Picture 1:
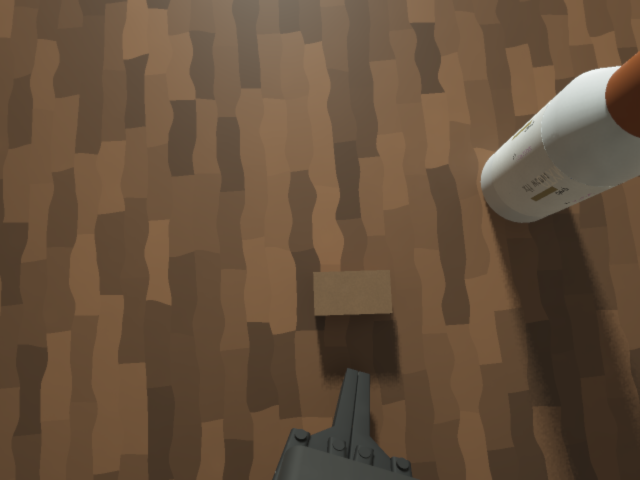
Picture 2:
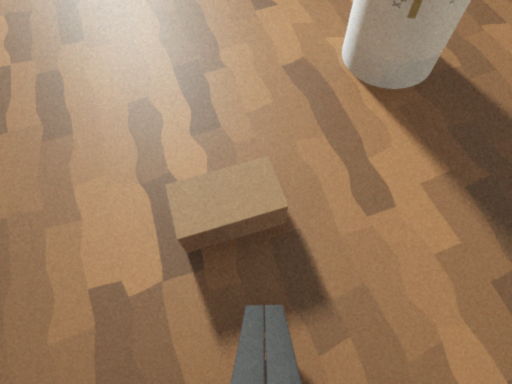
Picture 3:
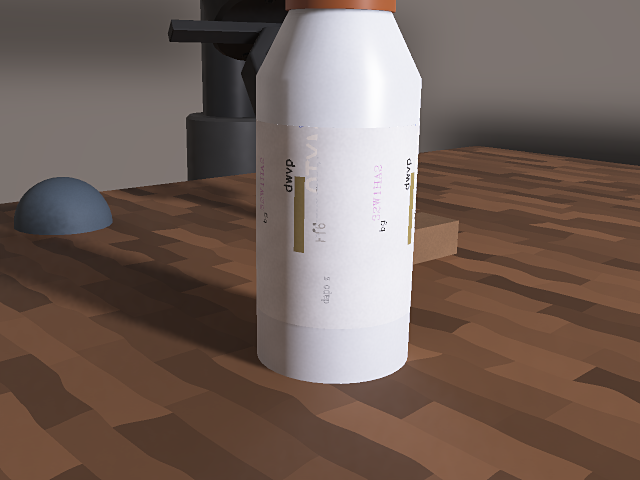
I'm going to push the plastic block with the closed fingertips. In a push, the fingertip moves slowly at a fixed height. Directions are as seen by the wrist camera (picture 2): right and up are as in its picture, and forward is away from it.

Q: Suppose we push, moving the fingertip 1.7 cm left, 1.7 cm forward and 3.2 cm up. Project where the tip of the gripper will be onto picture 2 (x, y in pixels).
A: (215, 216)

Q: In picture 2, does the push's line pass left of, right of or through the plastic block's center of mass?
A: Left of it

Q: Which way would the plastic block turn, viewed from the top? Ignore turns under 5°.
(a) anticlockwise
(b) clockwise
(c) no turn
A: b
